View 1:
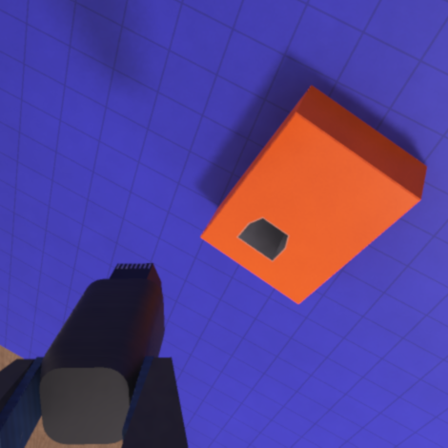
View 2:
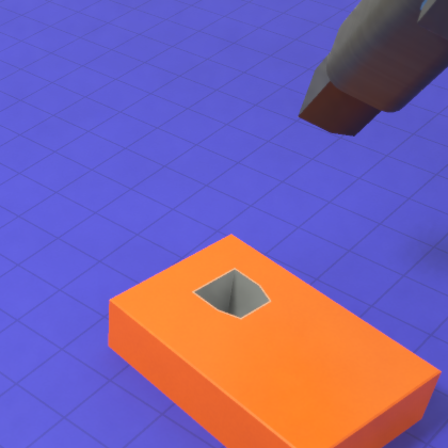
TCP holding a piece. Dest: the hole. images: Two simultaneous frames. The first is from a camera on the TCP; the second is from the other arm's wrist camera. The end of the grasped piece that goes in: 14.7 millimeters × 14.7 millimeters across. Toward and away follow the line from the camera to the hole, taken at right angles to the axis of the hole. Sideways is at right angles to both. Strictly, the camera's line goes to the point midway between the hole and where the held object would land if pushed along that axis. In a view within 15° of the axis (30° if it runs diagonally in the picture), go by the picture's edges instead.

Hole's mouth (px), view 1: x=265, y=238
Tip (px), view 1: x=136, y=286
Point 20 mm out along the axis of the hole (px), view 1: x=245, y=278
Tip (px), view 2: x=332, y=106
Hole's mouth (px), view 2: x=234, y=294
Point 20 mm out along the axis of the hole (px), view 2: x=244, y=233
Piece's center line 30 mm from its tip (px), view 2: x=408, y=27
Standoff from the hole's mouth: 0.0435 m
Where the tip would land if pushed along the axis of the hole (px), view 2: x=301, y=250
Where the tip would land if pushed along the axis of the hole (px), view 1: x=198, y=196
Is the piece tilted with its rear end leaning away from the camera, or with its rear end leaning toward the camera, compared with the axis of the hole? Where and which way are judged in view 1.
Toward
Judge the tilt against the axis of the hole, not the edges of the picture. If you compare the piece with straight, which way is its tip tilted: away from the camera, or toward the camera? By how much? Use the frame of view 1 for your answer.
Away from the camera, 31 degrees
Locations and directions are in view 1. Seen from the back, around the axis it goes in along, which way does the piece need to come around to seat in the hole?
Clockwise
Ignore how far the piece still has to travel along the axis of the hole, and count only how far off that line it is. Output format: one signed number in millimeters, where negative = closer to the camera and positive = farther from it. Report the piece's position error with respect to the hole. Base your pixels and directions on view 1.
-1.0
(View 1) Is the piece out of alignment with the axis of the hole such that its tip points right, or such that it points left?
Left
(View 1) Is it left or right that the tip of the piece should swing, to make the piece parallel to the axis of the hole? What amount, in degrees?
Right, 8 degrees
